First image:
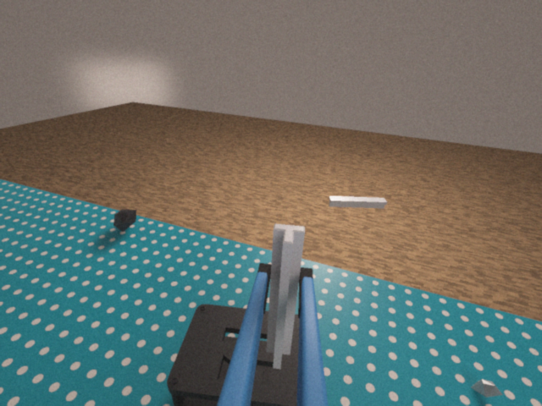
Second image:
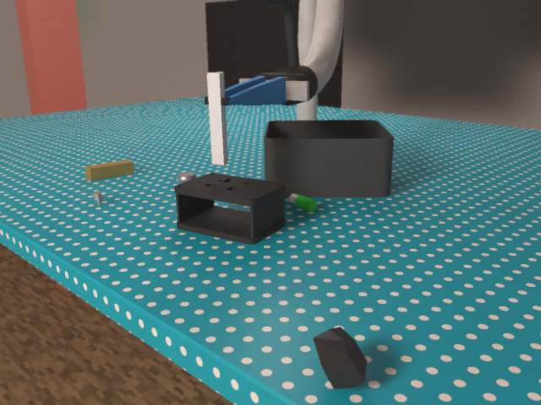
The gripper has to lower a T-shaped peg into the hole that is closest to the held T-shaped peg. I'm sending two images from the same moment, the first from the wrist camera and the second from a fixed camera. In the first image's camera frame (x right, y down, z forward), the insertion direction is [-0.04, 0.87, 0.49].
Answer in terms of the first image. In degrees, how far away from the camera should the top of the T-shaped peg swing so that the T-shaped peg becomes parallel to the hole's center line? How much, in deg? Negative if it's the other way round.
-1.3

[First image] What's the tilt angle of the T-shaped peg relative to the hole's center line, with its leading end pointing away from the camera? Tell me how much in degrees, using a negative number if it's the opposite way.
-1.3

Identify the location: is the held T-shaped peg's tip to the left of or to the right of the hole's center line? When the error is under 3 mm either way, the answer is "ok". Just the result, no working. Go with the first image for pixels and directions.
right
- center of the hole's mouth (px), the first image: (267, 372)
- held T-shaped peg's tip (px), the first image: (277, 357)
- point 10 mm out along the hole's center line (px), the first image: (267, 364)
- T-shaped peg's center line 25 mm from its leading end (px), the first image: (280, 332)
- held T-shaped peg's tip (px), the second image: (222, 163)
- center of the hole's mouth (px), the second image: (227, 180)
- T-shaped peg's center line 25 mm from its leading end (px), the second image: (221, 141)
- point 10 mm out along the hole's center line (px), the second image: (227, 171)
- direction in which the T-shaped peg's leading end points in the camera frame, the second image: [0.02, 0.95, 0.32]
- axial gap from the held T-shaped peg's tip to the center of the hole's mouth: 18.4 mm
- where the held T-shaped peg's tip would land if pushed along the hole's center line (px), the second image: (222, 179)
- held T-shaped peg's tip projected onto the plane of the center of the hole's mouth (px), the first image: (276, 373)
